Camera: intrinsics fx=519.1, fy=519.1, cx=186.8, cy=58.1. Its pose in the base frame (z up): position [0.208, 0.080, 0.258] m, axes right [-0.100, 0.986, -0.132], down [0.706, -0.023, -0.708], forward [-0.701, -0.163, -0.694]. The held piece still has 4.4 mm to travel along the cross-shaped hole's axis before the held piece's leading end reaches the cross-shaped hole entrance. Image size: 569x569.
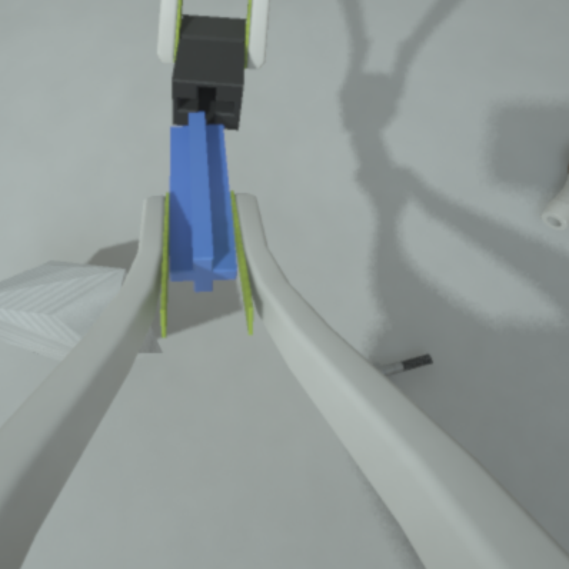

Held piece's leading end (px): [196, 130]
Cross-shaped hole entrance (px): [206, 107]
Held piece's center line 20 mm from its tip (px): [199, 197]
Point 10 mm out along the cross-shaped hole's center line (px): [203, 138]
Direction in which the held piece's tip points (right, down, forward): [-0.02, -0.65, 0.76]
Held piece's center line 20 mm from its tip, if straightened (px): [188, 200]
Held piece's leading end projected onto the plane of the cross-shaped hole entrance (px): [198, 116]
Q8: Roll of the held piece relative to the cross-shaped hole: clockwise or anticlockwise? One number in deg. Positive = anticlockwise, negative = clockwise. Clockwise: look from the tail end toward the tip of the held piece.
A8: 2
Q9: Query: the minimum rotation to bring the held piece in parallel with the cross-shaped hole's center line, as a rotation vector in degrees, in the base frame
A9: [0, 3, -7]
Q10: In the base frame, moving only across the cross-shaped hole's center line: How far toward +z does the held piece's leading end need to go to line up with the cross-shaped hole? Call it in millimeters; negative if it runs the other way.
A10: 3.6
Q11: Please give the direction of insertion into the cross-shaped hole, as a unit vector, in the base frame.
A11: [-1.00, 0.00, -0.02]
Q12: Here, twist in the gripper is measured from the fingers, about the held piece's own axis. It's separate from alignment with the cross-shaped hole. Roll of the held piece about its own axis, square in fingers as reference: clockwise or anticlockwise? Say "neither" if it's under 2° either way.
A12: neither
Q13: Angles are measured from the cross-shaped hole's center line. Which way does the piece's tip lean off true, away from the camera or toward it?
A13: Away
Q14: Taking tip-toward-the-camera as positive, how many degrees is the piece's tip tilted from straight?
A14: -4 degrees
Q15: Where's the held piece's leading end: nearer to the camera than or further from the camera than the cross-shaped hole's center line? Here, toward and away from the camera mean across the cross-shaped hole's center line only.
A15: Further
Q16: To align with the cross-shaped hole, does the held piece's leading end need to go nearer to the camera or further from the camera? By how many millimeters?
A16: Nearer, 4.0 mm
